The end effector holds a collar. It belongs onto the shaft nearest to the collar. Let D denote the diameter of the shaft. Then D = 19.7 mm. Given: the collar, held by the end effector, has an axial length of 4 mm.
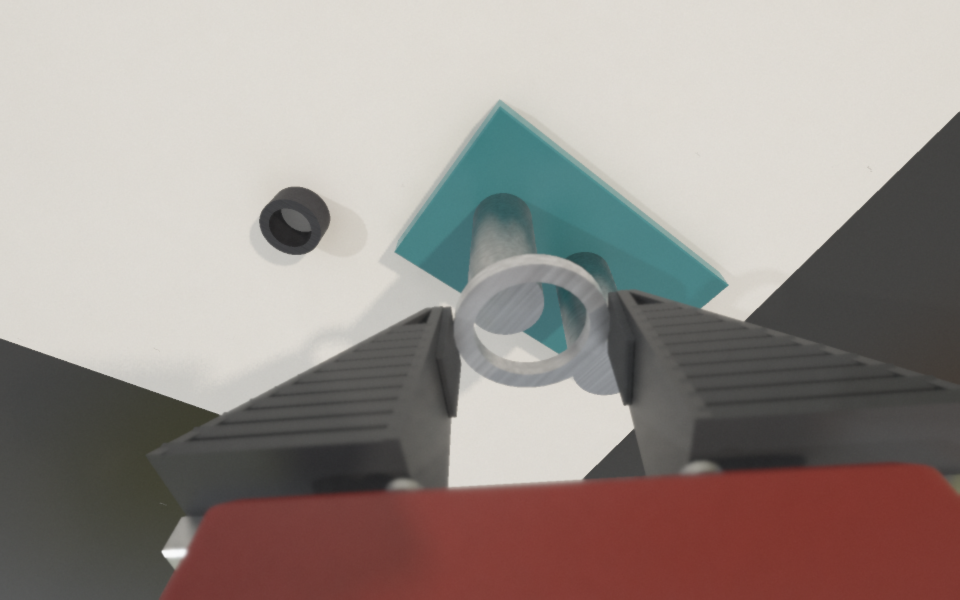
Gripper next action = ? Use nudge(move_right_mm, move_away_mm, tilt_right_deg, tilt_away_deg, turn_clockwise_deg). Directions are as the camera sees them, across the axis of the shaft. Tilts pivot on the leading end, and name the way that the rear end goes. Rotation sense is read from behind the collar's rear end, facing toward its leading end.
nudge(-5.4, 8.3, -2, -1, 0)
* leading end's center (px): (529, 319)
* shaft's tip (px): (505, 303)
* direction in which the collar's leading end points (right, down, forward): [-0.01, -0.57, 0.82]
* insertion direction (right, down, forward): [0.02, -0.55, 0.83]
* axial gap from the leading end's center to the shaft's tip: 19.0 mm
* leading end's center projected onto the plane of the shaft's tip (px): (525, 274)
